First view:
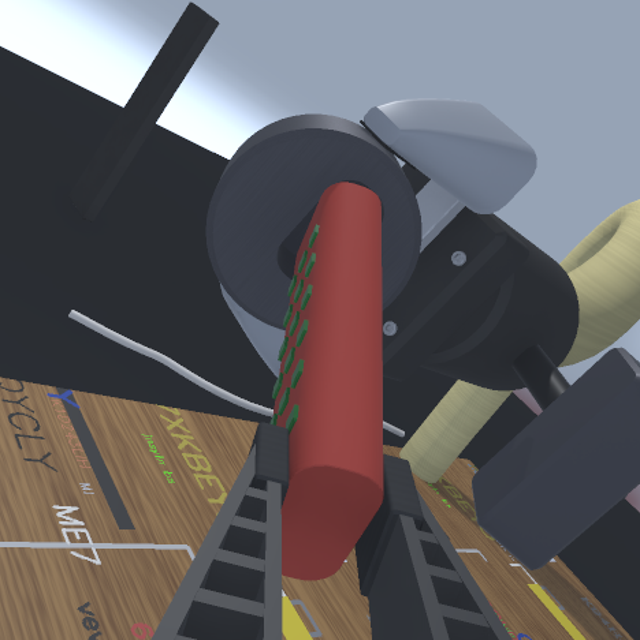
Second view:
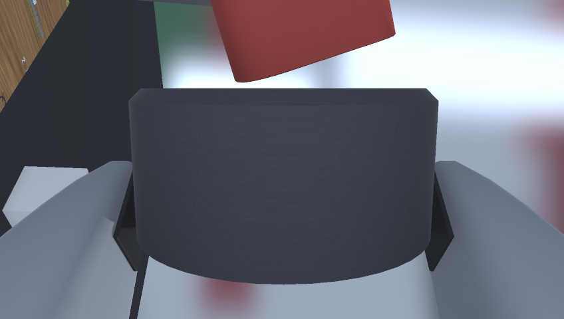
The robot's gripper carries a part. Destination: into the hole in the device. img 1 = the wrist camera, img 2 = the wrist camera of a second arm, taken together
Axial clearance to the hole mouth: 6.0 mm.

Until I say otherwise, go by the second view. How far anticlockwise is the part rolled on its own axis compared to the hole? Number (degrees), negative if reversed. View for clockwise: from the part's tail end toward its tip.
21
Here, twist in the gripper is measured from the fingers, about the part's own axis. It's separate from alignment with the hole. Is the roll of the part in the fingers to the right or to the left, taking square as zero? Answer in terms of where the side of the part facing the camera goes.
Left
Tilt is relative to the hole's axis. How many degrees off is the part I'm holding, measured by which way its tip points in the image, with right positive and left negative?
15°
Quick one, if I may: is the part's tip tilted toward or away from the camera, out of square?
Away
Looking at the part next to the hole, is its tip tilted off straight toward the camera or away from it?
Its tip is tilted off away from the camera.
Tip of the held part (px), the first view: [337, 234]
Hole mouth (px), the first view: [329, 235]
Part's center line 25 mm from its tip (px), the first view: [333, 291]
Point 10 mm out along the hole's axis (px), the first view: [330, 246]
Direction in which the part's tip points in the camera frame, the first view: [0.09, -0.56, 0.82]
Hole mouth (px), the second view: [301, 88]
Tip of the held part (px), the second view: [316, 57]
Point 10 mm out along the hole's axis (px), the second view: [302, 37]
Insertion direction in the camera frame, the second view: [0.00, 0.99, 0.17]
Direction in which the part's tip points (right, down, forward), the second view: [0.27, 0.92, 0.30]
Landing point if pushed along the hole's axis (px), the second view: [315, 88]
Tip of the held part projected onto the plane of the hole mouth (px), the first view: [336, 227]
